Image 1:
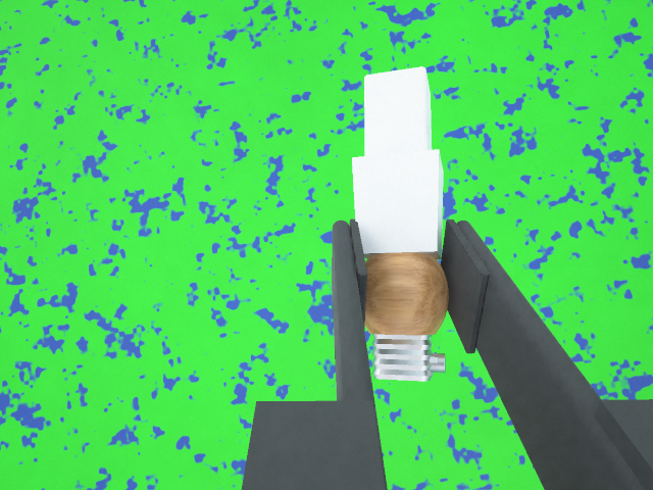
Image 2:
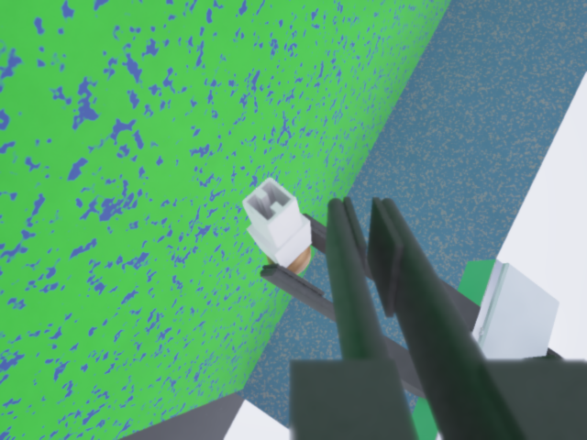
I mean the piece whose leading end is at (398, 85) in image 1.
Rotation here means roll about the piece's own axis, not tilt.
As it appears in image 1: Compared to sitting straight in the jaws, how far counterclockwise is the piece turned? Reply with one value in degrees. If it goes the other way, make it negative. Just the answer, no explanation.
18
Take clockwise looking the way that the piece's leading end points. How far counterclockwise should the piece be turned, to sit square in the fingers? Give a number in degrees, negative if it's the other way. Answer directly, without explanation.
-18
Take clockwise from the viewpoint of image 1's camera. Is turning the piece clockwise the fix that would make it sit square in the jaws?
yes
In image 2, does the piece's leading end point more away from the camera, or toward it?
toward
